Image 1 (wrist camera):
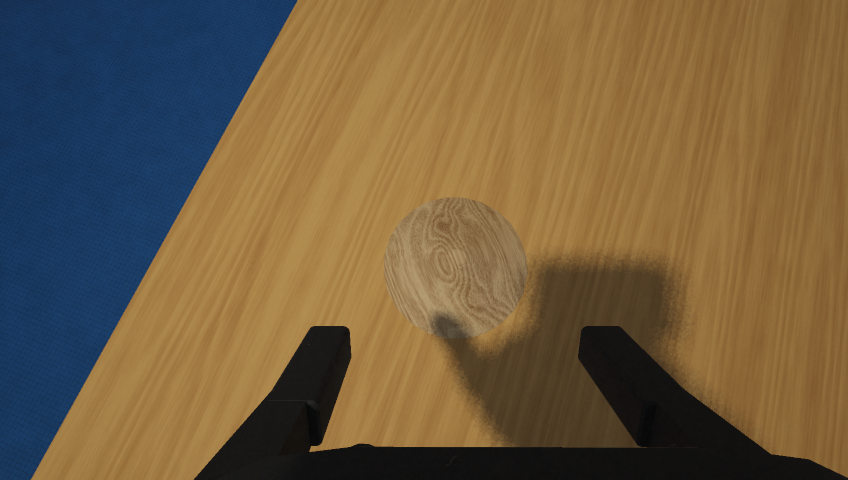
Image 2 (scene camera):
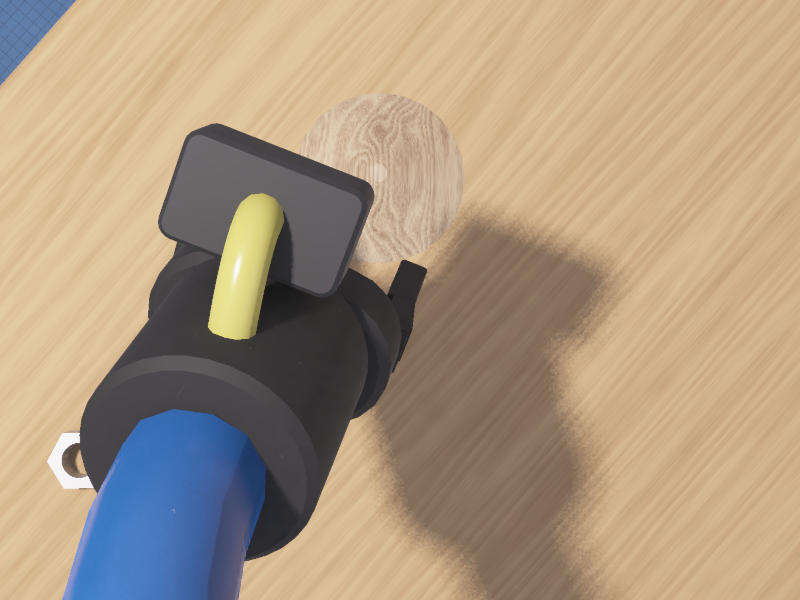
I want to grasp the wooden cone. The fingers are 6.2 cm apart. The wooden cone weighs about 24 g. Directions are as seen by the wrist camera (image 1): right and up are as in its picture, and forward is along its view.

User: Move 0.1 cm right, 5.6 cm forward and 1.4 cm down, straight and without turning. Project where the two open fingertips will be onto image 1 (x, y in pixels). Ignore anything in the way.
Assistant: (378, 339) and (523, 339)

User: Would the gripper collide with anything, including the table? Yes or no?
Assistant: No
